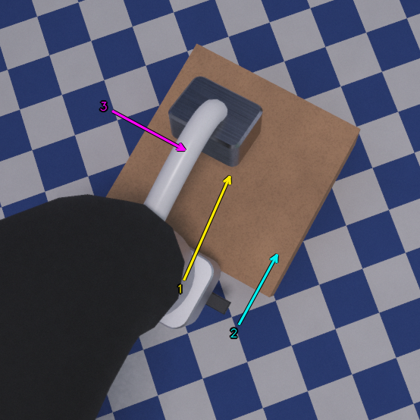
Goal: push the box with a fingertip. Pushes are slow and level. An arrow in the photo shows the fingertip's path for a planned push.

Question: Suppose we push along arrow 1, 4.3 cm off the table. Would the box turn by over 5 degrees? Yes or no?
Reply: No

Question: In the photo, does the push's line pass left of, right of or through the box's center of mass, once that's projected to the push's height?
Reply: Through it

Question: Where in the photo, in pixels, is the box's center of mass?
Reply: (236, 173)

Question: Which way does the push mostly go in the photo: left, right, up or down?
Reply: up

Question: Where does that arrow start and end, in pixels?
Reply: From (184, 279) to (229, 176)
